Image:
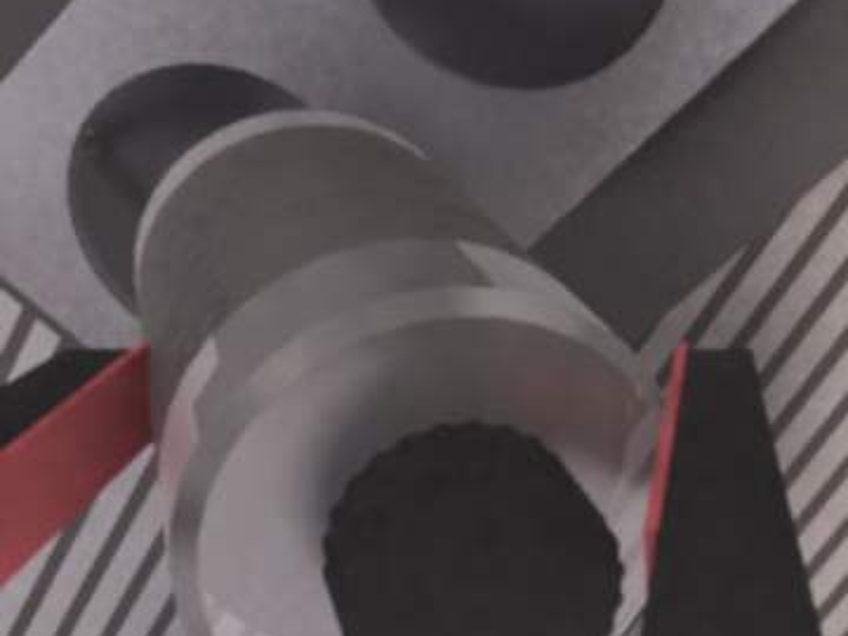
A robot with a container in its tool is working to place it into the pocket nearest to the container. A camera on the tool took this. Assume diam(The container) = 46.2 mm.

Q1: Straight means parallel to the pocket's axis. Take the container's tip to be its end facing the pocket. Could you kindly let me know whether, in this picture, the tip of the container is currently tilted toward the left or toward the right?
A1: The tip is tilted toward the left.
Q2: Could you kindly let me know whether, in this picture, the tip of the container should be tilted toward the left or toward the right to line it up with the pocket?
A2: The tip should be tilted toward the right.
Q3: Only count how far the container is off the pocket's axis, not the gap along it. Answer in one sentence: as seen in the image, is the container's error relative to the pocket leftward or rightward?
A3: Its error is rightward.
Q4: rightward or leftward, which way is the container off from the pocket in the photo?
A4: rightward
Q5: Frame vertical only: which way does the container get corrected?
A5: Toward the top
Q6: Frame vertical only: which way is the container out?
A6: Toward the bottom
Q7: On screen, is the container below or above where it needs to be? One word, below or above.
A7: below
